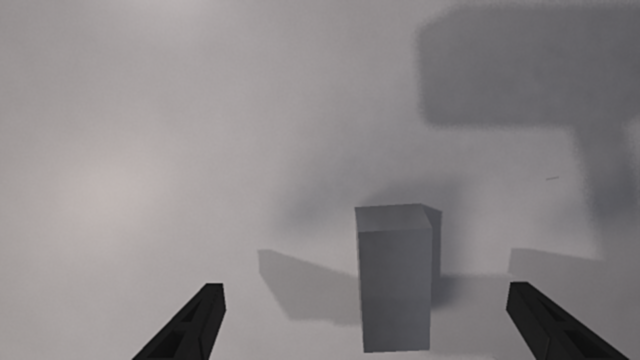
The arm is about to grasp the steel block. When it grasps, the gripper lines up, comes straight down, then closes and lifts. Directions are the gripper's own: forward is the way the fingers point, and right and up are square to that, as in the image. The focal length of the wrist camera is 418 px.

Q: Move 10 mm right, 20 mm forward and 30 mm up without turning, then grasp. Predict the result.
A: The fingers miss it, and close on air.

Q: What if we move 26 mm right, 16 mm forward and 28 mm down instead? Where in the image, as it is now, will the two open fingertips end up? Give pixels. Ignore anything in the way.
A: (312, 333) and (550, 333)

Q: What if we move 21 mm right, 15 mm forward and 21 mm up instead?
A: (294, 214) and (566, 211)

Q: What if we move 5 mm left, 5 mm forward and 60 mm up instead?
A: (188, 99) and (511, 94)

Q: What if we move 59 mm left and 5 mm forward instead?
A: (47, 287) and (314, 286)

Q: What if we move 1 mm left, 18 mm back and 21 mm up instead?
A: (196, 269) and (544, 267)
